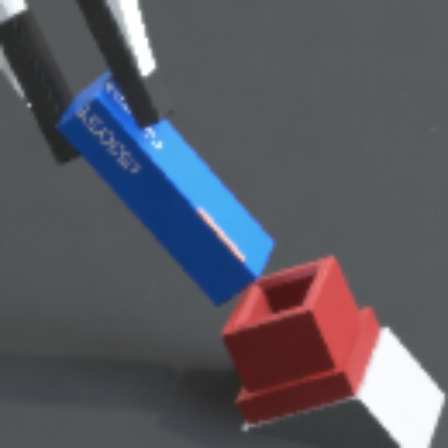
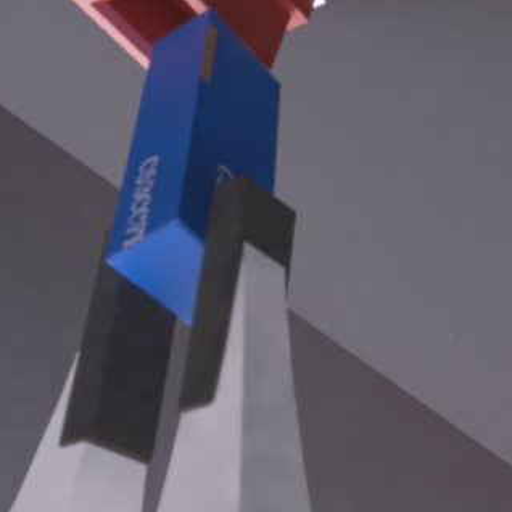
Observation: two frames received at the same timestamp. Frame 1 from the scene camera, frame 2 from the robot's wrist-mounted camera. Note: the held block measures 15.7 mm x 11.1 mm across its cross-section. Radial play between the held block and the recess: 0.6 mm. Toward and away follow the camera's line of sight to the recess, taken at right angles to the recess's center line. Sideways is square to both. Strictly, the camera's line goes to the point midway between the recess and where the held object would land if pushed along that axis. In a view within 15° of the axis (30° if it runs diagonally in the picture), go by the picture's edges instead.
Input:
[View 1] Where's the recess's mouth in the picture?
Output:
(277,294)
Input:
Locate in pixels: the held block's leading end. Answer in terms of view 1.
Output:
(246,276)
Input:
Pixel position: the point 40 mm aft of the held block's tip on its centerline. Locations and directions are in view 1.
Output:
(116,128)
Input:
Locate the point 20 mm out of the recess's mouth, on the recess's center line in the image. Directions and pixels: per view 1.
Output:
(238,206)
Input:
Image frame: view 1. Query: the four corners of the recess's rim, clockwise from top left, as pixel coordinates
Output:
(259,283), (314,267), (297,304), (240,321)
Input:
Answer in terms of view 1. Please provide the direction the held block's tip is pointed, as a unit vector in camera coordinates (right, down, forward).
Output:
[0.65, 0.74, 0.18]
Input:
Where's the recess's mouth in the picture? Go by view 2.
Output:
(171,36)
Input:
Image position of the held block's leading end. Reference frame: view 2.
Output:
(218,63)
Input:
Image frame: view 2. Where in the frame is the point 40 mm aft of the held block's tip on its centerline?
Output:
(195,233)
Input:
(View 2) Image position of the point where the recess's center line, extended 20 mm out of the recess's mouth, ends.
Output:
(128,128)
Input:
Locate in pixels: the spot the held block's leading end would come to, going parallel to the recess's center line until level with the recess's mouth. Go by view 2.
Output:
(225,47)
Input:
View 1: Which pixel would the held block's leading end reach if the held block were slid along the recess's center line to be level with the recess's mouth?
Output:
(253,291)
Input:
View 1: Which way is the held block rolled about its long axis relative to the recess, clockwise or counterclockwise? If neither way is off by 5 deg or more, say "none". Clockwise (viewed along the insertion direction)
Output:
none
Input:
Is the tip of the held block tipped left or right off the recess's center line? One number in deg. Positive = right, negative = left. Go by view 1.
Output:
17
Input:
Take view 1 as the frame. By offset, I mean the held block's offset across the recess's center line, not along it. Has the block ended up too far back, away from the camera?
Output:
Yes
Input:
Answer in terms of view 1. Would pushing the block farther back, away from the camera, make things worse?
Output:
Yes
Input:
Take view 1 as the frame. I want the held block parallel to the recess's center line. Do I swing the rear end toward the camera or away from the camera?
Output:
Toward
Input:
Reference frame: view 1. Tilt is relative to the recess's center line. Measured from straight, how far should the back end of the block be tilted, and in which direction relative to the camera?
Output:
5°, toward the camera
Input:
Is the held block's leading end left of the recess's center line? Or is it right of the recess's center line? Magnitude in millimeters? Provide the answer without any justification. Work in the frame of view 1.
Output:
Left, 4.2 mm
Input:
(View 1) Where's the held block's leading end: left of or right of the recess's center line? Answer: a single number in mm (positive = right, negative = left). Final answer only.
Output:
-4.2
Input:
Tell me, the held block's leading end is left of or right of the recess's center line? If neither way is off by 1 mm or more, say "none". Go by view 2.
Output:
Right
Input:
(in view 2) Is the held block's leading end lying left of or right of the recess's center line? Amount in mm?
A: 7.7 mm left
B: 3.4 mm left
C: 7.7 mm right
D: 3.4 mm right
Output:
C
